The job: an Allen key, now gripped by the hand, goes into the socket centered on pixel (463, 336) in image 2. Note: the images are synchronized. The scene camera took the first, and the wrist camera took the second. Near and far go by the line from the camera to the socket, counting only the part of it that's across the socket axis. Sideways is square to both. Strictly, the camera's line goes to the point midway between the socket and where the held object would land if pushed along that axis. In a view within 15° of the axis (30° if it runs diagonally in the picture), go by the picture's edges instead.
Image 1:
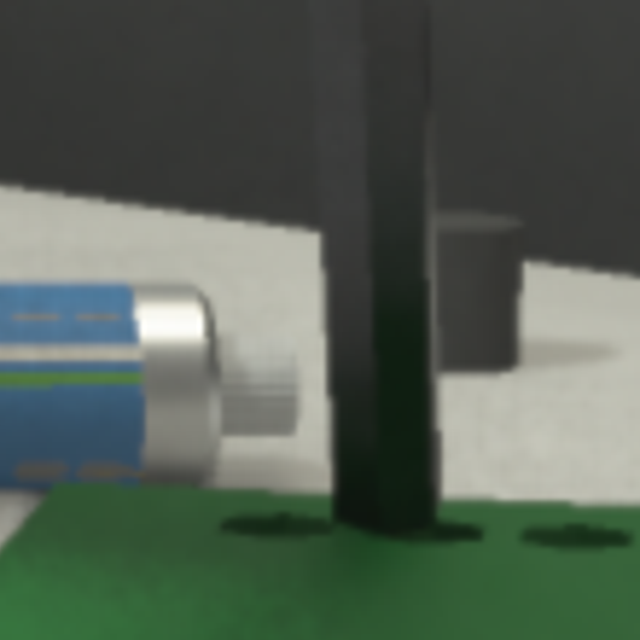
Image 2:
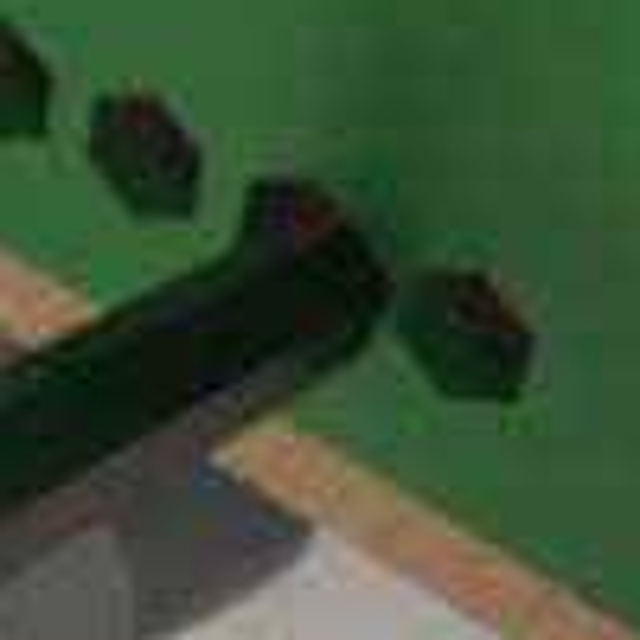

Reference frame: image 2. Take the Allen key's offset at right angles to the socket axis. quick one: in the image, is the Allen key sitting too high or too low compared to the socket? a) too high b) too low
a

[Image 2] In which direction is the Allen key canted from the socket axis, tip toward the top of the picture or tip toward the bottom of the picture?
down

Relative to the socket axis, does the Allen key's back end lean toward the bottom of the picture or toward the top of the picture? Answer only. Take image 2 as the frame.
up

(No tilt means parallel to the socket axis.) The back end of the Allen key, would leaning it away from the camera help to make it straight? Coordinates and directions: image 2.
Yes

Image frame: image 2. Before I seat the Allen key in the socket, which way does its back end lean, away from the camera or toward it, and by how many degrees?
Toward the camera, by 13.0 degrees.

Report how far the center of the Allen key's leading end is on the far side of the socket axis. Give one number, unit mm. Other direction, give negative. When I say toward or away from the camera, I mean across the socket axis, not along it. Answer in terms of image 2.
4.3

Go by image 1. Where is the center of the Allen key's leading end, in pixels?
[388, 514]

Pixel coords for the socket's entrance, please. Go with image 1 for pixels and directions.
[278, 525]

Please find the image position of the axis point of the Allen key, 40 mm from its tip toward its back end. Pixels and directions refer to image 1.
[370, 35]

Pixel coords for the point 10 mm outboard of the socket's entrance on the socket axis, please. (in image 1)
[276, 403]

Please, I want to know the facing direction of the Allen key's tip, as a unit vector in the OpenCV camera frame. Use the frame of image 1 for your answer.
[-0.04, 0.83, 0.56]

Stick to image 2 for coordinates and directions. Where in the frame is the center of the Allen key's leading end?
[331, 283]

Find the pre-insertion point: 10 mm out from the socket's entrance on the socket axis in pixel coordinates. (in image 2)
[376, 421]

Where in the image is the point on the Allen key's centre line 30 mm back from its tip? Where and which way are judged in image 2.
[52, 442]

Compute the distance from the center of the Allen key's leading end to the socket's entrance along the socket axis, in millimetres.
1.2 mm

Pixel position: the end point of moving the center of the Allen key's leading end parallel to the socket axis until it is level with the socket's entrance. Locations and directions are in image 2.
[341, 274]

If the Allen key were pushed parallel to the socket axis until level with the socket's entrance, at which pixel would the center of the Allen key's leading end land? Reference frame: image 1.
[388, 528]
